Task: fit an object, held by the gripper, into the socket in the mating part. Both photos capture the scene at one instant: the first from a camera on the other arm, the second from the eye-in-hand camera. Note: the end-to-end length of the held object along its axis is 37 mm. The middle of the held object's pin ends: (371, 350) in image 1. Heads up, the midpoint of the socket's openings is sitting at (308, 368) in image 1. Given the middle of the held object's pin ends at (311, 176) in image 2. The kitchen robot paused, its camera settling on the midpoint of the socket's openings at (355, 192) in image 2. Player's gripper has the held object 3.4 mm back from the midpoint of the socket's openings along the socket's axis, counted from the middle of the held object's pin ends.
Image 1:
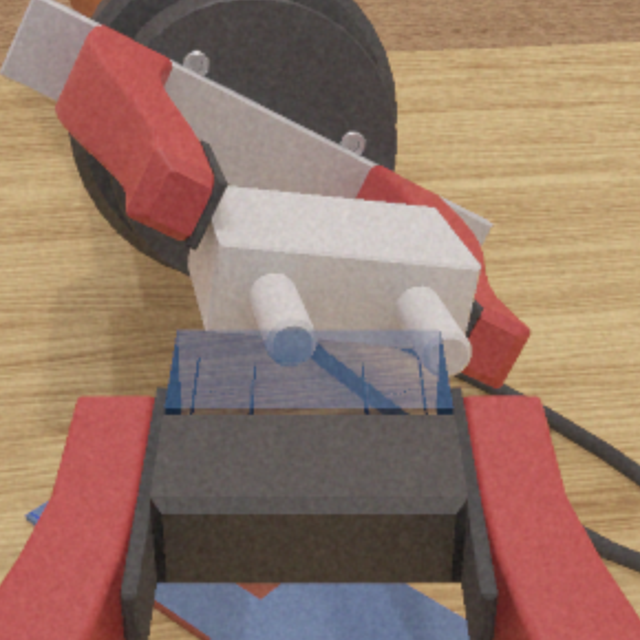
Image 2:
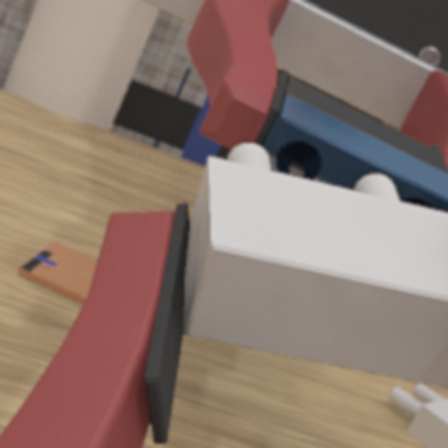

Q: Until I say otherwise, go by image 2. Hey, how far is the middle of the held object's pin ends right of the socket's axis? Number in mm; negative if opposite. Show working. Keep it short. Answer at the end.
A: Leading end at (311, 176), socket at (355, 192)
Gap along the axis ≈ 3.4 mm
Pushed straight in, it lands at (312, 169)
Its miss has a component of 43.9 px left
Scale that way ≈ 7.13 px/mm
Offset = 43.9 / 7.13 = 6.2 mm
So: -6.2

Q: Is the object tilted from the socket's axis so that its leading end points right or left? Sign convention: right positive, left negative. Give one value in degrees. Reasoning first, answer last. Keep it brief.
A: Leading end at (311, 176)
30 mm back along its center line: (336, 288)
If it were straight, that would be at (305, 248)
The difference has a component of 30.4 px right
At about 8.87 px/mm, that's 30.4 / 8.87 = 3.4 mm
Its rear end leans asin(3.4 / 30) = 7° that way, so its leading end points left
So: -7

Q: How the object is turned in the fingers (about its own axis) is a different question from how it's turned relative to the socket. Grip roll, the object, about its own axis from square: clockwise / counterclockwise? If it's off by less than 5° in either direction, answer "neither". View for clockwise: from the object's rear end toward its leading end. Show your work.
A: Across its leading end, its midline runs from (228, 156) to (392, 195)
Square in the fingers, that would run from (225, 182) to (396, 170)
So it's rolled about 19° clockwise
So: Clockwise

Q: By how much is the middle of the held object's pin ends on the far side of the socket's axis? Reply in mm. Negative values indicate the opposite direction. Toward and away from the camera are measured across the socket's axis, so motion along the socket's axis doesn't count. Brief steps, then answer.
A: Image 2: leading end at (311, 176), socket at (355, 192)
Image 1: leading end at (371, 350), socket at (308, 368)
Let g be the gap along the axis, d the offset away from image 2's camera, and s the offset to the right in image 2
s ≈ -6.2 mm
In image 2 it looks -2.6 mm out along the axis: 0.28 g + 0.96 d + 0.07 s = -2.6
In image 1 it looks 1.9 mm out along the axis: 0.52 g - 0.76 d + 0.38 s = 1.9
Solving: g = 3.4 mm, d = -3.3 mm
So: -3.3

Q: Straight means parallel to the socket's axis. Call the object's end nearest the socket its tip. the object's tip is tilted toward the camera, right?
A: yes

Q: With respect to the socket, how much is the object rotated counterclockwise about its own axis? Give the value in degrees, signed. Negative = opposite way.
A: 10
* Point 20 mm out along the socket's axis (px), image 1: (308, 282)
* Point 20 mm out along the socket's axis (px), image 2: (358, 238)
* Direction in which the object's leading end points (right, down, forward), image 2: [-0.08, -0.46, 0.88]
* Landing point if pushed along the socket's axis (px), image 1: (372, 367)

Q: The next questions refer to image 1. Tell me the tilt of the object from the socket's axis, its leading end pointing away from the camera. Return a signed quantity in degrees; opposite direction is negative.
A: -5

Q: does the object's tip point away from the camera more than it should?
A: no
